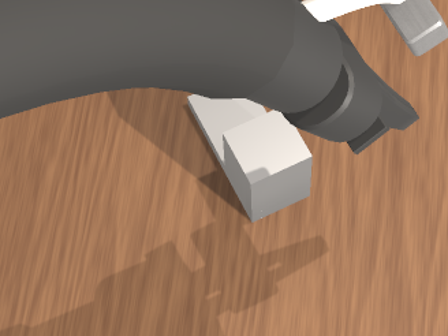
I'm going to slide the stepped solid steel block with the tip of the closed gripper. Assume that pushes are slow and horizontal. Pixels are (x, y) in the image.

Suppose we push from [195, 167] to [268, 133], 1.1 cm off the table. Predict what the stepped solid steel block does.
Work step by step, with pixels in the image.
In the image, it goes mostly right.
The center of mass is at [259, 155]. Projected to the push's height, it's at [260, 165].
The push's line passes above the center of mass.
Pushing right, above the center of mass, turns it clockwise.
Answer: It slides, and turns clockwise by about 45° (seen from above).
